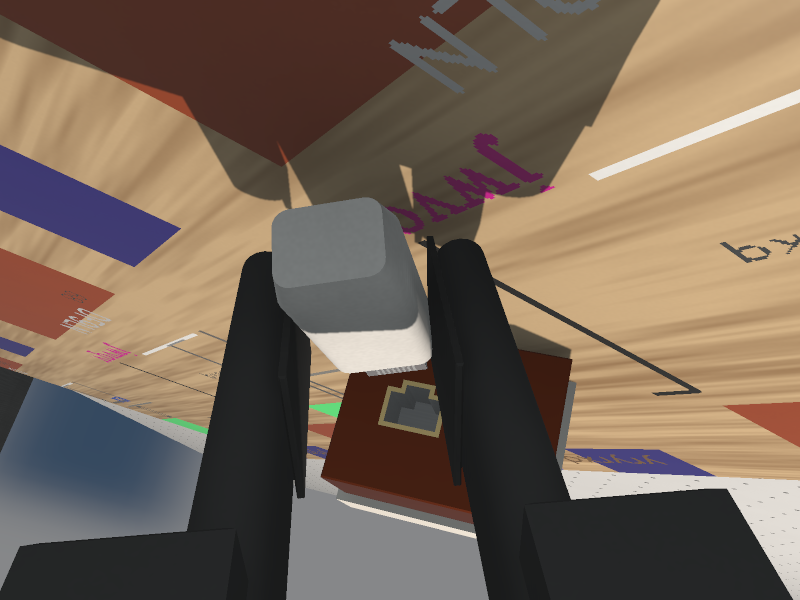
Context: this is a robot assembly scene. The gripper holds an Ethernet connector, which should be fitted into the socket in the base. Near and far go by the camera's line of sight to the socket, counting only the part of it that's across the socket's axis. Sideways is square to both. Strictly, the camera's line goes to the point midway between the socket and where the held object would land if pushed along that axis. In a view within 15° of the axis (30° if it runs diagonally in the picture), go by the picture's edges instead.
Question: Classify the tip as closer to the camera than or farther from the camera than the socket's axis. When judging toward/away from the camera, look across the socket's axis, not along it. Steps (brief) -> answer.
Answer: Tip at (396, 356), socket at (412, 411)
Gap along the axis ≈ 28.7 mm
Pushed straight in, it lands at (417, 395)
Its miss has a component of 11.1 px farther from the camera
Scale that way ≈ 4.16 px/mm
Offset = 11.1 / 4.16 = 2.7 mm
So: Farther
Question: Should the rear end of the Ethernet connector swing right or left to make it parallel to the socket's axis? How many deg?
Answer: 1° right
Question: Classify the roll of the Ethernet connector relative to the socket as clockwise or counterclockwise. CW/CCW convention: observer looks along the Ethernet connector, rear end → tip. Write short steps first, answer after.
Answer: Across its tip, its midline runs from (368, 360) to (426, 353)
Matched to the socket, that would run from (368, 351) to (425, 362)
So it's rolled about 19° counterclockwise
So: Counterclockwise
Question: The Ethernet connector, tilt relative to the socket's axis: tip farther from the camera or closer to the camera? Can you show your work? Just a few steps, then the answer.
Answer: If it were straight, the Ethernet connector would be seen about 21° from end-on
It's seen about 19° from end-on
Its rear end leans 21 - 19 = 2° closer to the camera, so its tip points farther from the camera
So: Farther
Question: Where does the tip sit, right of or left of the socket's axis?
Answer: Right
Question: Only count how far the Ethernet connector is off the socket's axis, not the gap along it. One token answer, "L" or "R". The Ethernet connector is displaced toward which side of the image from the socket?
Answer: R
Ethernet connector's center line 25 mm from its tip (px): (371, 314)
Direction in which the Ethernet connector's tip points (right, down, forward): [0.16, 0.35, 0.92]
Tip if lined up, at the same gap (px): (391, 374)
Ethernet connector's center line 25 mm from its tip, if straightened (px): (371, 308)
